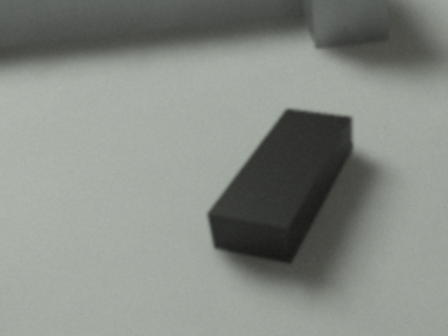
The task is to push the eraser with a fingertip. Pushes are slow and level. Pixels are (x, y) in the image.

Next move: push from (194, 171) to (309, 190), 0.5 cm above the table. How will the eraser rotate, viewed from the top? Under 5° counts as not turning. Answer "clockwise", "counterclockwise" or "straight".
counterclockwise
